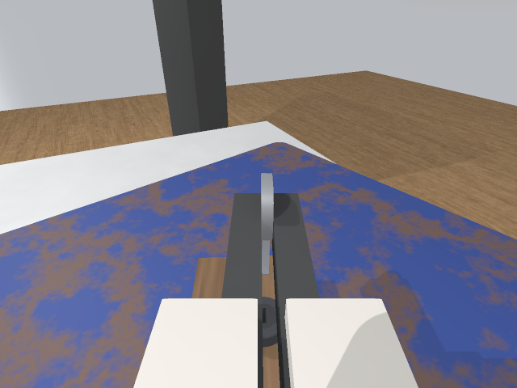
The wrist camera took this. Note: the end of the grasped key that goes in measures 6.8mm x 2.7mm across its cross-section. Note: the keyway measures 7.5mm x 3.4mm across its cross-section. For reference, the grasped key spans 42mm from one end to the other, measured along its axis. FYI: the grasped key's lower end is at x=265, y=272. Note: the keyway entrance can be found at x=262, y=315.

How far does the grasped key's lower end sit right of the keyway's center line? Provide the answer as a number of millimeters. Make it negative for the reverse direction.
0.9

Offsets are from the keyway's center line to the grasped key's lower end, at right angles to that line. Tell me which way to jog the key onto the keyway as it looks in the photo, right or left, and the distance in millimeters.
Left, 0.9 millimeters

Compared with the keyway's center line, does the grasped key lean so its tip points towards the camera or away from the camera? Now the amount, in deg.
Away, 1°

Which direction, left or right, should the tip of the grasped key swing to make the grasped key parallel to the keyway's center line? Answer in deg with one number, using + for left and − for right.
0

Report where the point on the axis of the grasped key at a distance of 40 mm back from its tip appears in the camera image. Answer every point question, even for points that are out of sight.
x=266, y=185

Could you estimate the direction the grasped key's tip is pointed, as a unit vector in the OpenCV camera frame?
[0.00, 0.84, 0.54]

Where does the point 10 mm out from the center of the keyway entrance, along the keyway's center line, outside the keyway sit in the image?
x=262, y=299

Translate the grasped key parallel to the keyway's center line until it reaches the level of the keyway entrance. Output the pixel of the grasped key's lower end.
x=264, y=315

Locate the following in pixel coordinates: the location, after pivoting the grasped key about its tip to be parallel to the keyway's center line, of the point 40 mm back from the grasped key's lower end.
x=266, y=184
